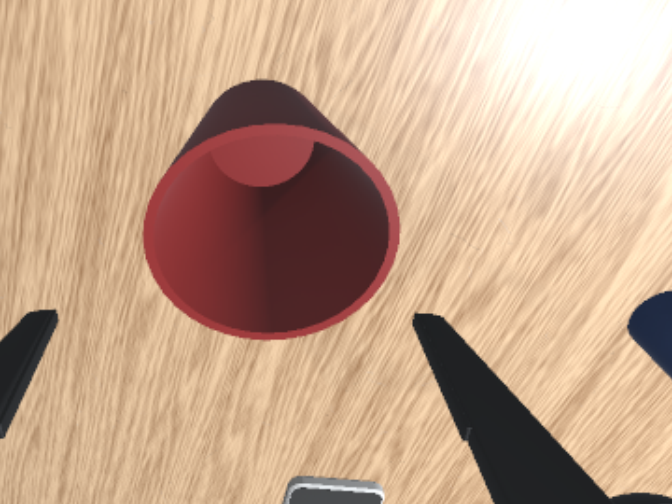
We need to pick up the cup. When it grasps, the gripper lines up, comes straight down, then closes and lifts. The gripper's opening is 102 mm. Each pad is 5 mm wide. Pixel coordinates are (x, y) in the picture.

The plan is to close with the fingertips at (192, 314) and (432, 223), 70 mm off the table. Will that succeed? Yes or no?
No
